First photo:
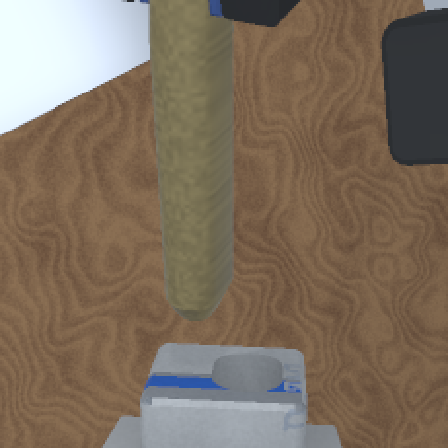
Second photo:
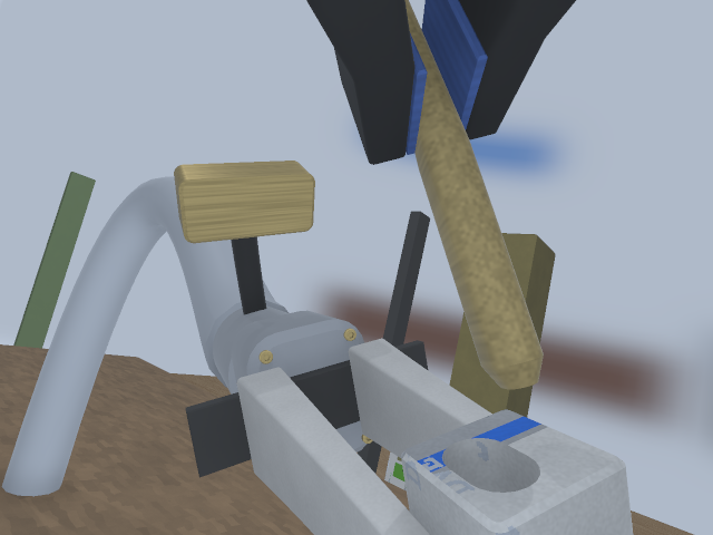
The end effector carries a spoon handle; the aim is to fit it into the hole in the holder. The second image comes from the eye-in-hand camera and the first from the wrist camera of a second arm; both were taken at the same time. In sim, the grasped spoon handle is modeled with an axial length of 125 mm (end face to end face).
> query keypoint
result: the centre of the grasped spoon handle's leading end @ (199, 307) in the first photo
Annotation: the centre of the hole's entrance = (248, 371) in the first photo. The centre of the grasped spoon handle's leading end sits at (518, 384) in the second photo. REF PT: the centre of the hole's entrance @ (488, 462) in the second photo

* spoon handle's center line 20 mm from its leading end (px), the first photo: (196, 191)
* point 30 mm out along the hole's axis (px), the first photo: (254, 185)
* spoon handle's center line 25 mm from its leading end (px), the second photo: (472, 243)
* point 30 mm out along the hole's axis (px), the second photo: (462, 279)
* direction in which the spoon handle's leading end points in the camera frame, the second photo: [0.26, 0.95, -0.18]
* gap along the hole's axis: 11 mm
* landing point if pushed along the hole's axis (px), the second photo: (526, 445)
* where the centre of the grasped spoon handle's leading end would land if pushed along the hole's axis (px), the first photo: (199, 368)
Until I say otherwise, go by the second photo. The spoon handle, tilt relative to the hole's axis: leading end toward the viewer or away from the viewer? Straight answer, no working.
toward
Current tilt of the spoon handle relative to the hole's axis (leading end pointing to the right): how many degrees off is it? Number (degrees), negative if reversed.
+10
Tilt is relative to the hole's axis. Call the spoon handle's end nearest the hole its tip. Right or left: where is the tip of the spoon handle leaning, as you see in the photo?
right
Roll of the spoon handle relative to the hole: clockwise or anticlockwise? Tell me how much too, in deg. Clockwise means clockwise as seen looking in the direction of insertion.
20° clockwise
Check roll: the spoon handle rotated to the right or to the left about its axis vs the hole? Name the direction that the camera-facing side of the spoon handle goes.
left
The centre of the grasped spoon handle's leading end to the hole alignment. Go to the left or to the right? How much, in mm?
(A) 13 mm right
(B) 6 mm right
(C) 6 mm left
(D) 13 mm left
C
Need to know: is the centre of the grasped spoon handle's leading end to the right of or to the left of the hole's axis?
right
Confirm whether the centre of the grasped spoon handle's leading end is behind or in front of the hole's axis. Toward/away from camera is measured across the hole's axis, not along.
behind
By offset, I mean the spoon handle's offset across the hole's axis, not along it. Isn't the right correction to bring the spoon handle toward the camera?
Yes
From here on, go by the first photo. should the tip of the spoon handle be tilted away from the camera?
no
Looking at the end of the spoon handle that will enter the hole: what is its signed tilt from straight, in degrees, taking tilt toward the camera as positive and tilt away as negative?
-17°
